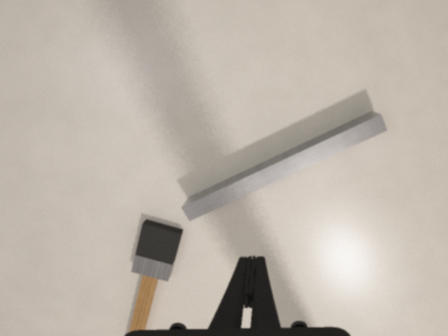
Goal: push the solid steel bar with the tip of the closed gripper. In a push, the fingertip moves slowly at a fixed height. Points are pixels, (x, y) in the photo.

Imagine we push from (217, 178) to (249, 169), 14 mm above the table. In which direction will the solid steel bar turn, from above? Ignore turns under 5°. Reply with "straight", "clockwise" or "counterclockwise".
straight
